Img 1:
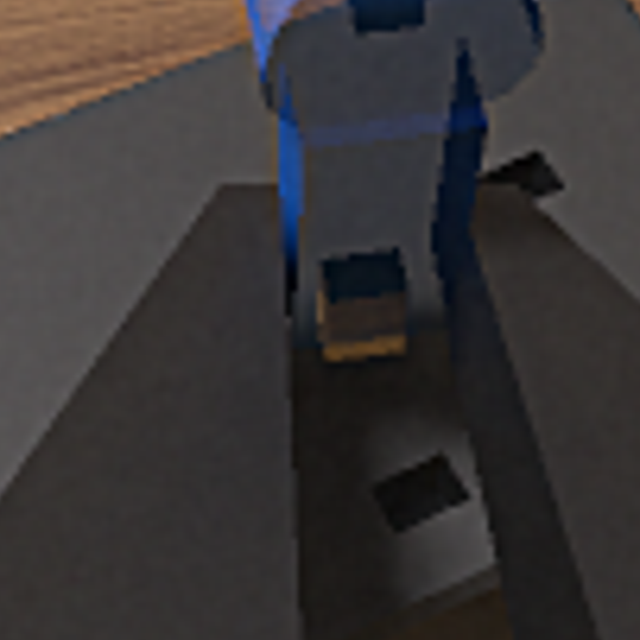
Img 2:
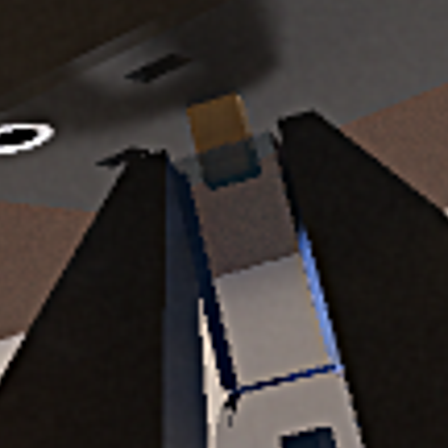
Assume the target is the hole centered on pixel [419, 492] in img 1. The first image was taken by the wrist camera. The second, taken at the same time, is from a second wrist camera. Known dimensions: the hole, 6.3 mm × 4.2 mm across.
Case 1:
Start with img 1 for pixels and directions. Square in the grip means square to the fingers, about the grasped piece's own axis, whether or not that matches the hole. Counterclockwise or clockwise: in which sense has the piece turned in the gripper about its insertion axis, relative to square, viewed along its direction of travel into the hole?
Counterclockwise
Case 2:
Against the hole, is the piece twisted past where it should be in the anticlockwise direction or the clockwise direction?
clockwise
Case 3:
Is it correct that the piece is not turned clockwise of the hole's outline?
No
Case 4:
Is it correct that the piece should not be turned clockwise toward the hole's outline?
Yes
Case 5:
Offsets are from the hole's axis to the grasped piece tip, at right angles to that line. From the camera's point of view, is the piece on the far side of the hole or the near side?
The far side
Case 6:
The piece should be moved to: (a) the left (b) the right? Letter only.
b
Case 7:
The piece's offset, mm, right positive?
-6.1 mm
